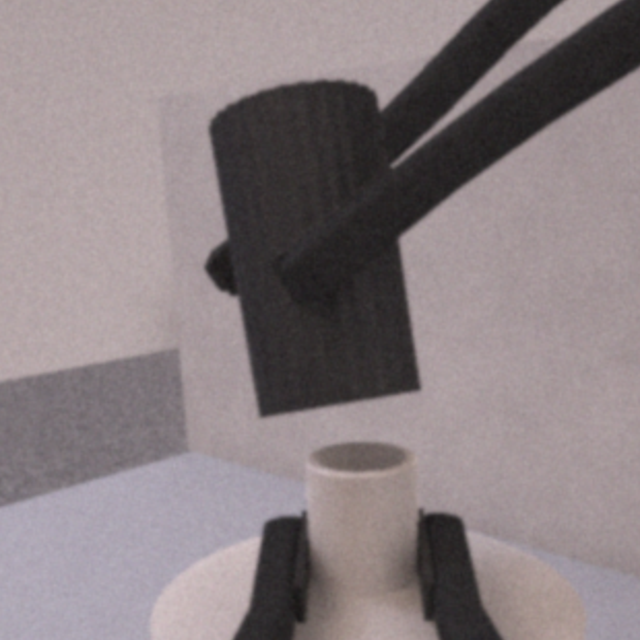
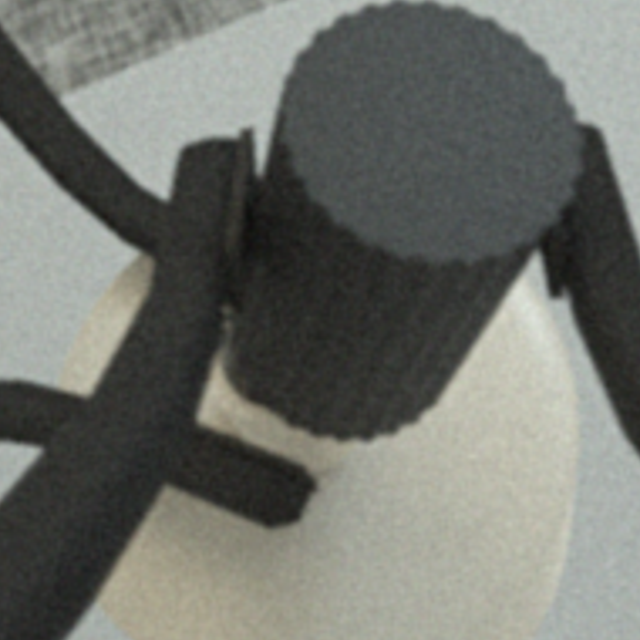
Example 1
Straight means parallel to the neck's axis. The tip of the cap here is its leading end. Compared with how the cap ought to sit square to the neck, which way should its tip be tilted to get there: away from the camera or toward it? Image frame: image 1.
Away from the camera

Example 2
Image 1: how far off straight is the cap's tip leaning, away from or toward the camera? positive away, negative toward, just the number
-14°

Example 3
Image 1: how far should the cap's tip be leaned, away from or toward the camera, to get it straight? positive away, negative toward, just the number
+14°

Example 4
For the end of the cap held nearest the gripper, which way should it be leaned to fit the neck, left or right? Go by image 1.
right

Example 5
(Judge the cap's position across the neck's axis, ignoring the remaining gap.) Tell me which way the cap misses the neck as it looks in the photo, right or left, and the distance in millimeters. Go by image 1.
Left, 2.1 millimeters

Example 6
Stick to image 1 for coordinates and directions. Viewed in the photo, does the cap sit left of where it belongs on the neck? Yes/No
Yes

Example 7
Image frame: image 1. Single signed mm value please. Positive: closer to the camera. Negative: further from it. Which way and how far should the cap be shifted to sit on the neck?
5.1
